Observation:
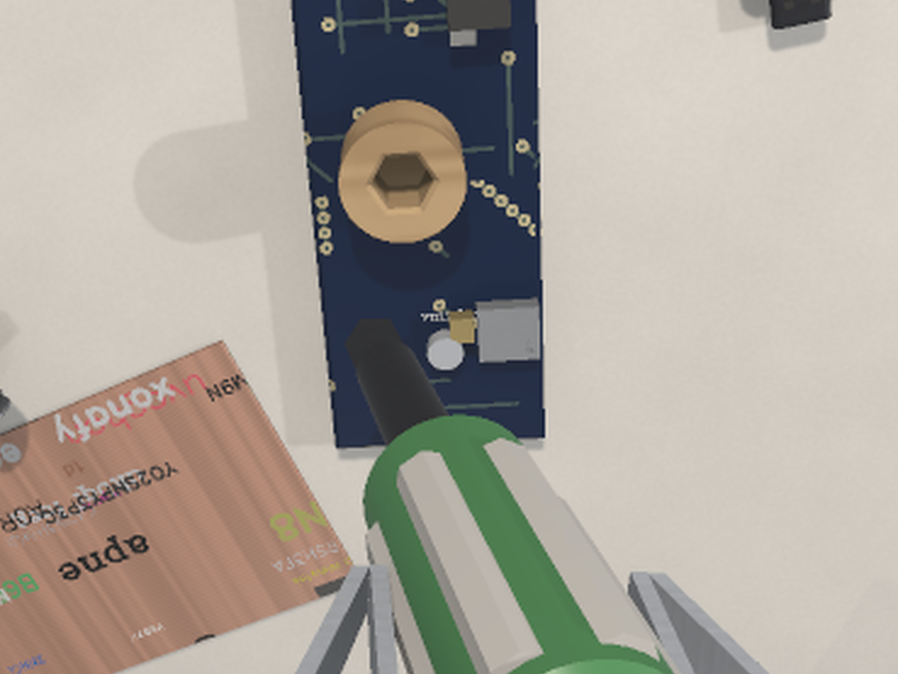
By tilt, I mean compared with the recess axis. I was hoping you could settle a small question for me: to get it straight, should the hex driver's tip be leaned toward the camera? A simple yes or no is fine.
Yes

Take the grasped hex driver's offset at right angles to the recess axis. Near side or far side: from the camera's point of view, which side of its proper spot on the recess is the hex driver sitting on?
Far side

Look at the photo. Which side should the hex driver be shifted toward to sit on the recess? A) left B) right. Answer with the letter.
B

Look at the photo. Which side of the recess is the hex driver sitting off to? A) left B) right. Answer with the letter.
A

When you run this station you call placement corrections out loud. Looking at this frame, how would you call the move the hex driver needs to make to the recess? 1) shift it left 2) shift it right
2

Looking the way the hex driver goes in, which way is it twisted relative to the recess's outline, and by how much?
Clockwise, 7°

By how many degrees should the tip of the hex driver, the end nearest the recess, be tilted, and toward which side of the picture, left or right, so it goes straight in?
12° to the right

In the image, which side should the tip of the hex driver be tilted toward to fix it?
Right
